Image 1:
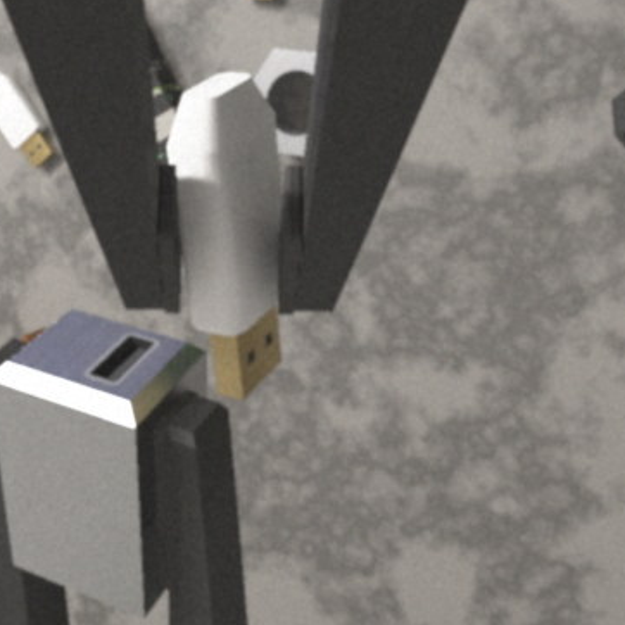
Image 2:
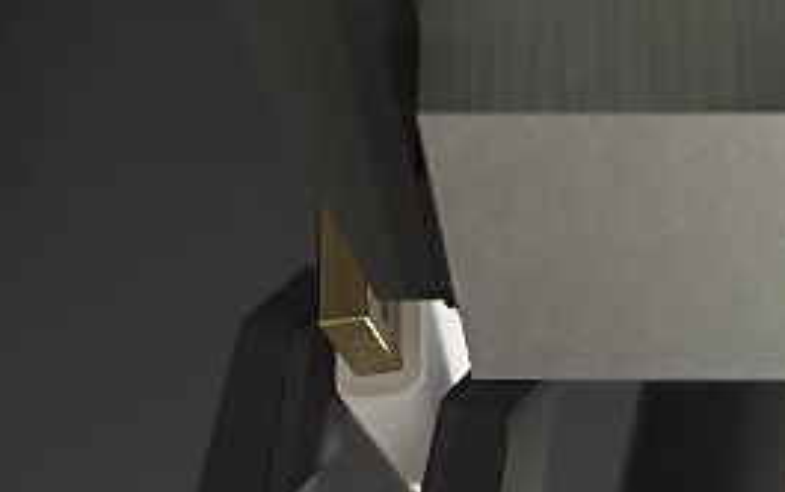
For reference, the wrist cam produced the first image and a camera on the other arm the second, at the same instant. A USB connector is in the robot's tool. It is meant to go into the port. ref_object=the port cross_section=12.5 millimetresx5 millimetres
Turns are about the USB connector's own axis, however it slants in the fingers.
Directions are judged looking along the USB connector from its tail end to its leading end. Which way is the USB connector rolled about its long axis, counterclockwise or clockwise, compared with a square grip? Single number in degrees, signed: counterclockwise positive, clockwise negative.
-31
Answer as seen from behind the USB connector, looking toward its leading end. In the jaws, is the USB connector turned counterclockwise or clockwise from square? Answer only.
Clockwise
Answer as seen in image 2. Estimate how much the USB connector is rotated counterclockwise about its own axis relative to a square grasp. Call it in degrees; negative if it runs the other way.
31
